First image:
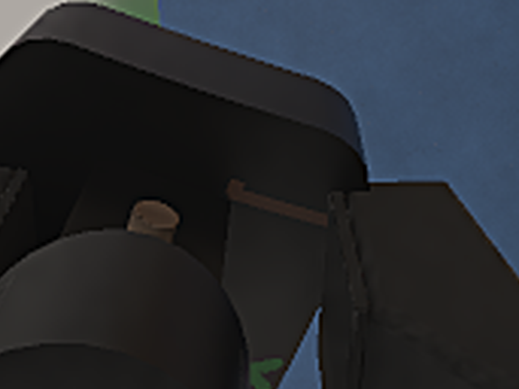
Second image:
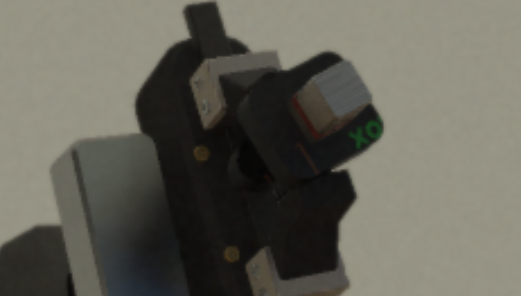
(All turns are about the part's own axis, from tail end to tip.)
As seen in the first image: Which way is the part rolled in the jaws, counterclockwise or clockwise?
Clockwise
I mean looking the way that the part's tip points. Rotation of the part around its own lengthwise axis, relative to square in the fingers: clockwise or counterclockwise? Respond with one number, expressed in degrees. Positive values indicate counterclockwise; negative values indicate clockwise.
-17
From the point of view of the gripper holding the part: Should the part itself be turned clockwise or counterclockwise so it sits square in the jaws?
Counterclockwise
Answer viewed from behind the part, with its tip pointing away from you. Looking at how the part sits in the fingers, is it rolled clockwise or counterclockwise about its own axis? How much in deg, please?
17° clockwise
